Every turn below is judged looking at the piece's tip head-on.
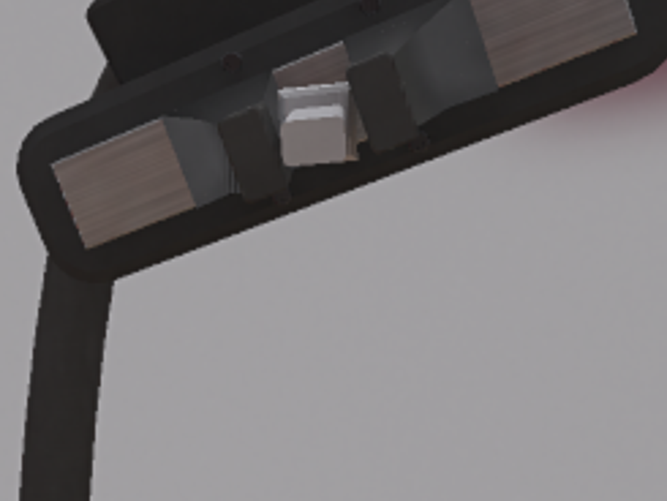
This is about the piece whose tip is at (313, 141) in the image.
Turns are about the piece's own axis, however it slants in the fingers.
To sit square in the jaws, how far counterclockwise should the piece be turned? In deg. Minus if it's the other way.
16
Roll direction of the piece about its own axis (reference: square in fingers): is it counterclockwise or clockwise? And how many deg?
16° clockwise
